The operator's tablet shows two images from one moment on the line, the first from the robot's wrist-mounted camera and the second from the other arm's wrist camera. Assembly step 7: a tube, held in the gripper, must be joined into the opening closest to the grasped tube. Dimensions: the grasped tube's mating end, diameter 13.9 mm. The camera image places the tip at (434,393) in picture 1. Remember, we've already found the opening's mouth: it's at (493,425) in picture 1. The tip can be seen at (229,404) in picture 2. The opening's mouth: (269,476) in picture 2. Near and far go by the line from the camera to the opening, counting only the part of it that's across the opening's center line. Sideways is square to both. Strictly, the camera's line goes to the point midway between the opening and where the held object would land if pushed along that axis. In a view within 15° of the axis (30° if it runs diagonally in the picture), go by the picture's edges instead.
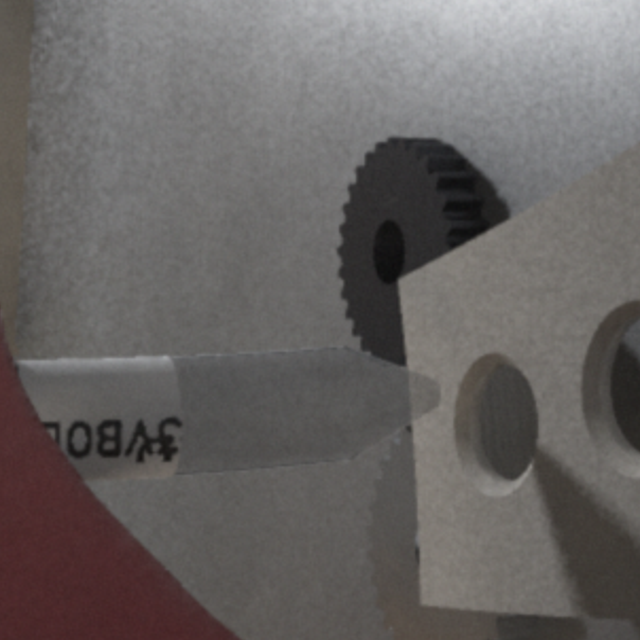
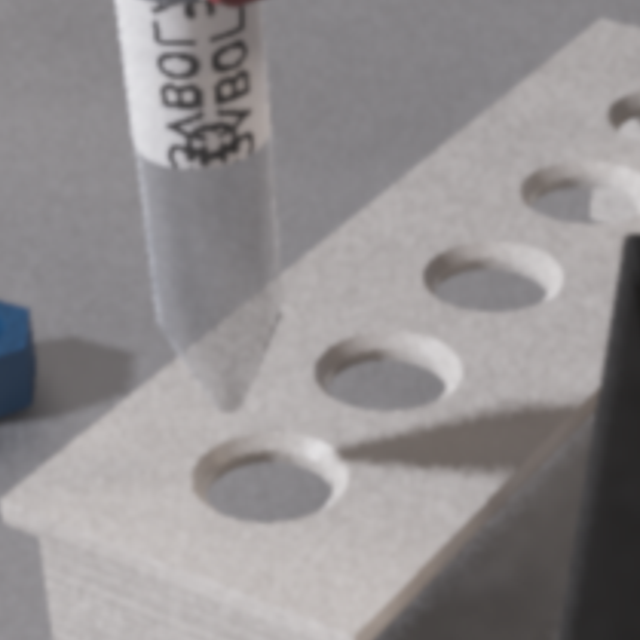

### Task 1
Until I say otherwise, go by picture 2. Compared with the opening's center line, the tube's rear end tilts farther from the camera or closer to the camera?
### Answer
Closer
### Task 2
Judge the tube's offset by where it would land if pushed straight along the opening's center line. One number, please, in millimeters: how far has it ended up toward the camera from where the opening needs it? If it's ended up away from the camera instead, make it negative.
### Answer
-2.5 mm
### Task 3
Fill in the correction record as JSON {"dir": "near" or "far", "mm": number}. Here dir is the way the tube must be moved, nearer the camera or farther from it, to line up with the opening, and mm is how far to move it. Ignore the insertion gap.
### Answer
{"dir": "near", "mm": 2.5}
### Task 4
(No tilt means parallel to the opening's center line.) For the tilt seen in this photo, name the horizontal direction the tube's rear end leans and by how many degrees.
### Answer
Left, 2°
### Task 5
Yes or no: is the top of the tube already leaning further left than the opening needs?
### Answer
yes
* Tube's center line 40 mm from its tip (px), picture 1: (117,419)
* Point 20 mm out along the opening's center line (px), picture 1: (358,440)
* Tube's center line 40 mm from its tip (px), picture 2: (197,78)
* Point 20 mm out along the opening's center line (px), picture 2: (263,324)
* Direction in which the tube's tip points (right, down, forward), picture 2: [0.07, 0.64, 0.76]
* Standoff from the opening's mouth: 8.5 mm
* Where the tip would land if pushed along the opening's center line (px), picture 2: (232,465)
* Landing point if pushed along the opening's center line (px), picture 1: (488,387)
